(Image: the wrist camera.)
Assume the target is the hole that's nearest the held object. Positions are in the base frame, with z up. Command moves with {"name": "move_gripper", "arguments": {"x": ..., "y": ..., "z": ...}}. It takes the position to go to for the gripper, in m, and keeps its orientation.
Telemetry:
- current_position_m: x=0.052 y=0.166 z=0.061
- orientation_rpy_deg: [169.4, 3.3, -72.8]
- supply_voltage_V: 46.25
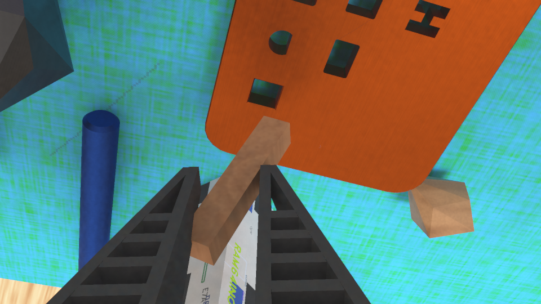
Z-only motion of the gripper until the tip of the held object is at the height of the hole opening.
{"name": "move_gripper", "arguments": {"x": 0.052, "y": 0.166, "z": 0.047}}
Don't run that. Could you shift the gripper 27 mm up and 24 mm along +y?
{"name": "move_gripper", "arguments": {"x": 0.052, "y": 0.190, "z": 0.088}}
